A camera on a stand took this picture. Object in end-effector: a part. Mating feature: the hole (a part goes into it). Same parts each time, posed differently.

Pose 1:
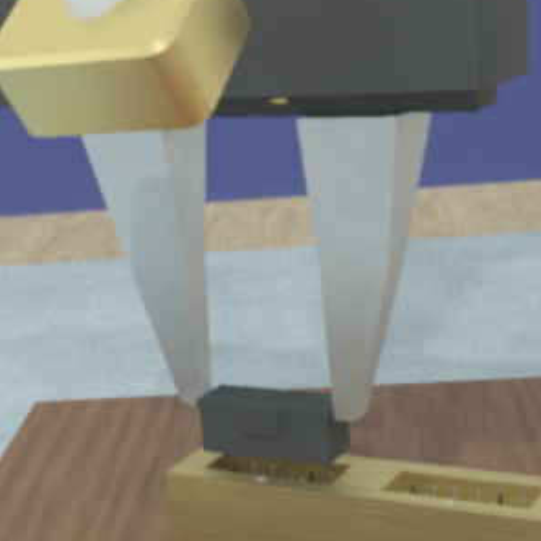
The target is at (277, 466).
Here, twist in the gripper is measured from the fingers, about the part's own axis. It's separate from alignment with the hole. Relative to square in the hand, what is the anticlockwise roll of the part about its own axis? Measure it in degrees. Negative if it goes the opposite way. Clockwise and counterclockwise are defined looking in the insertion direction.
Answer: 0.0

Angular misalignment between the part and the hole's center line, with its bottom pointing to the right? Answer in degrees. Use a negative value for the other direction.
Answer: 0.0

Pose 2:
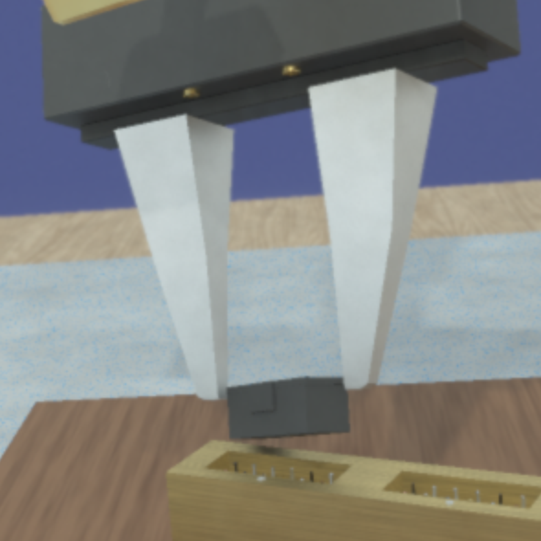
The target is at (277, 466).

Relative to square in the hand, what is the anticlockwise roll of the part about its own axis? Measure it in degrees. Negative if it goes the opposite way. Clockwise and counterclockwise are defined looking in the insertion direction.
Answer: -24.0

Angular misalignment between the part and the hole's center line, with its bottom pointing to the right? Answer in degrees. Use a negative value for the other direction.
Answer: -1.3

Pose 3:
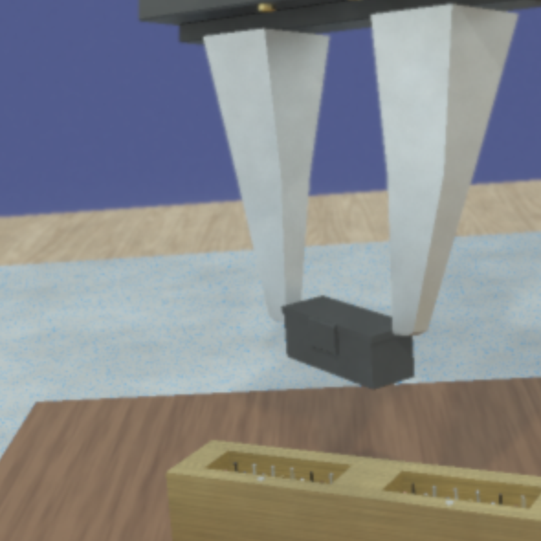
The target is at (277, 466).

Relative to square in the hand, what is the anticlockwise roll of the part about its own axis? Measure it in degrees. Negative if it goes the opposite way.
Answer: -8.3

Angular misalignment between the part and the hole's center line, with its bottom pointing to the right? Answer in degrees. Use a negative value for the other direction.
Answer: -0.2

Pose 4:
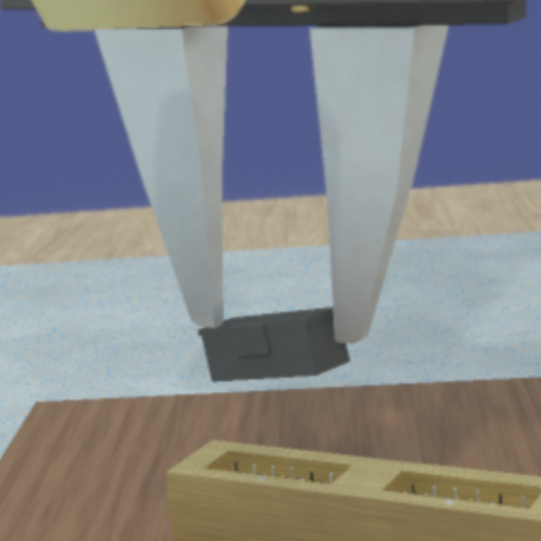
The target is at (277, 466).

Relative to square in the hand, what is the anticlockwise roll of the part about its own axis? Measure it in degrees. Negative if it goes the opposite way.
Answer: -15.2

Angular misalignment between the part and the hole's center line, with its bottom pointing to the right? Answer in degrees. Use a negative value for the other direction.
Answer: +8.3

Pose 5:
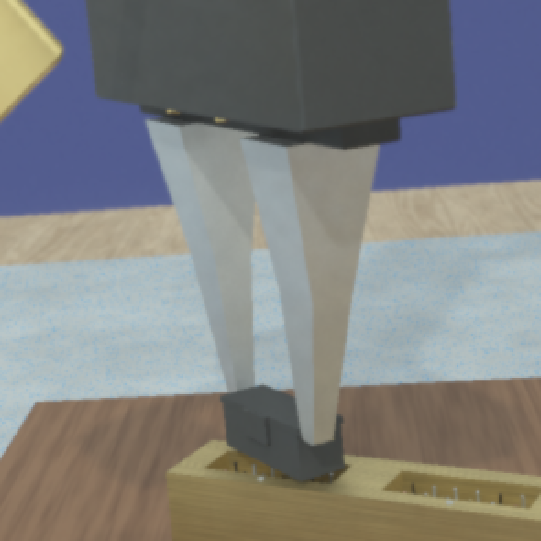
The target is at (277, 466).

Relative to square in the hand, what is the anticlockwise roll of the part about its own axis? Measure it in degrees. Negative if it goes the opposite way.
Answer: +7.0

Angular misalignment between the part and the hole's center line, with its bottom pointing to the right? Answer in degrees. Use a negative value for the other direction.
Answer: +0.7

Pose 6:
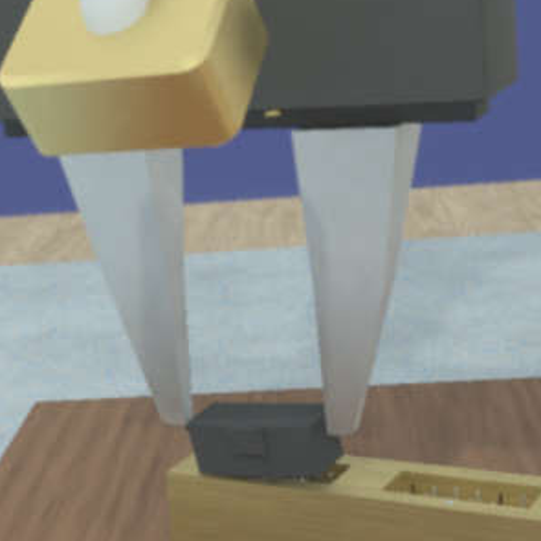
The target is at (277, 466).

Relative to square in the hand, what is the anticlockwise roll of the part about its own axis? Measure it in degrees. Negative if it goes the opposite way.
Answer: -10.2

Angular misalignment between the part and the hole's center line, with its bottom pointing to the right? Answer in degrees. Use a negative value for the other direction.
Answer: +9.0

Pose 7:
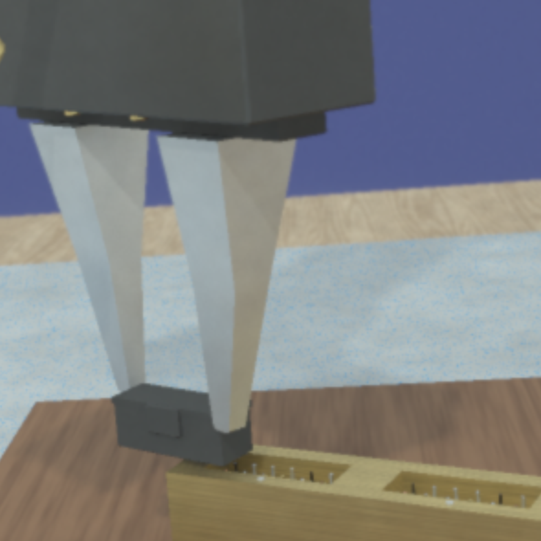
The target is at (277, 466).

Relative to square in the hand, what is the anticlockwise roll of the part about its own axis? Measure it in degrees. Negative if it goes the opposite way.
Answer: +16.8

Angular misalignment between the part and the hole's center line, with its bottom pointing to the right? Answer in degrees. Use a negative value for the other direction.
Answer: 0.0
